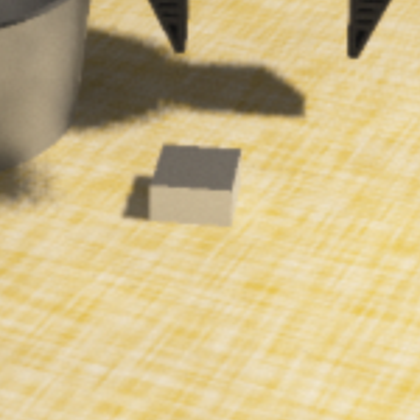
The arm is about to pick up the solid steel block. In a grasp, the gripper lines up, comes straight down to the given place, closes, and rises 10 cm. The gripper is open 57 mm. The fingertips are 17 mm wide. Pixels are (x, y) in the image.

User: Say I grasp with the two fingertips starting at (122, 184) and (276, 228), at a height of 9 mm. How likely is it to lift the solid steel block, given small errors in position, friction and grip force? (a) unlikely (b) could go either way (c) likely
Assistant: b
